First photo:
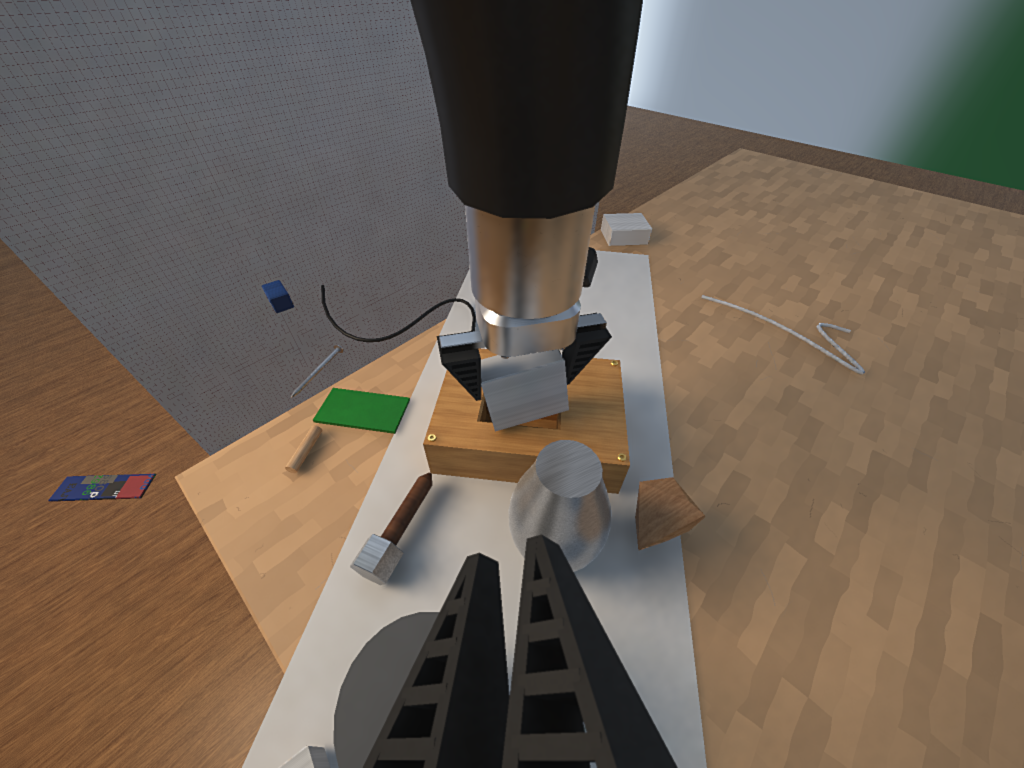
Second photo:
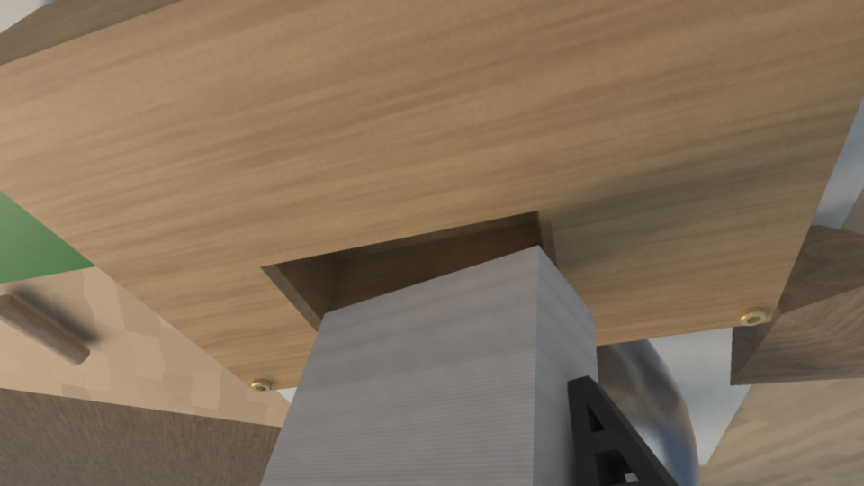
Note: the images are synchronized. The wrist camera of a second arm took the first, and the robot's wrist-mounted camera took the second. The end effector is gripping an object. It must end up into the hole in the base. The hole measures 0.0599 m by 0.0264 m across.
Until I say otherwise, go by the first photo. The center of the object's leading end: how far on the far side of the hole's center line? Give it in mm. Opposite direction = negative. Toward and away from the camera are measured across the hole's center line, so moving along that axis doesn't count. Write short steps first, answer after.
The first photo: leading end at [528, 410], hole at [520, 410]
The second photo: leading end at [447, 311], hole at [416, 282]
Let g be the gap along the axis, d the offset away from the first photo's camera, and s the offset to the right in the first photo
s ≈ 6.1 mm
In the first photo it looks 0.5 mm out along the axis: 0.64 g + 0.77 d - 0.01 s = 0.5
In the second photo it looks 6.1 mm out along the axis: 0.79 g - 0.57 d - 0.24 s = 6.1
Solving: g = 6.3 mm, d = -4.5 mm
Final answer: -4.5
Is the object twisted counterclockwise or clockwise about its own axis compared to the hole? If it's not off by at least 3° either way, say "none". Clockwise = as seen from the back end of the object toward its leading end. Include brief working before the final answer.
Across its leading end, its midline runs from [493, 420] to [562, 400]
Matched to the hole, that would run from [492, 410] to [564, 409]
So it's rolled about 20° counterclockwise
Final answer: Counterclockwise
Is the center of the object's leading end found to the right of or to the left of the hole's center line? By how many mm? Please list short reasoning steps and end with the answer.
Leading end at [528, 410], hole at [520, 410]
Gap along the axis ≈ 6.3 mm
Pushed straight in, it lands at [527, 415]
Its miss has a component of 7.8 px right
Scale that way ≈ 1.28 px/mm
Offset = 7.8 / 1.28 = 6.1 mm
Final answer: 6.1 mm right
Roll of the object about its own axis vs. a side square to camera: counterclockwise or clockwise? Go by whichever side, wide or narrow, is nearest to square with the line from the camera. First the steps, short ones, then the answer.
Across its leading end, its midline runs from [493, 420] to [562, 400]
Square to the camera, that would run from [492, 416] to [564, 403]
So it's rolled about 7° counterclockwise
Final answer: Counterclockwise
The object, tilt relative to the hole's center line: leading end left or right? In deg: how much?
9° right
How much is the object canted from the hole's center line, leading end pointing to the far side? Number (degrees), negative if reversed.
-1
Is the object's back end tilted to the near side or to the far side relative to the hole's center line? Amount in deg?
1° to the far side
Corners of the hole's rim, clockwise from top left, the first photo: [485, 394], [559, 401], [557, 427], [479, 419]
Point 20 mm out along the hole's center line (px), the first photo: [520, 393]
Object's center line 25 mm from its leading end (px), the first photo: [523, 387]
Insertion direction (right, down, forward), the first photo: [-0.01, 0.68, 0.73]
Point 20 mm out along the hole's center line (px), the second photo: [413, 361]
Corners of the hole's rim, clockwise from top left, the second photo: [272, 270], [539, 217], [553, 294], [324, 331]
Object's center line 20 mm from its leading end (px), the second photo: [433, 395]
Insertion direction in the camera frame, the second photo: [0.01, -0.73, 0.69]
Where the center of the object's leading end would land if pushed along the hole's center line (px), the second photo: [447, 288]
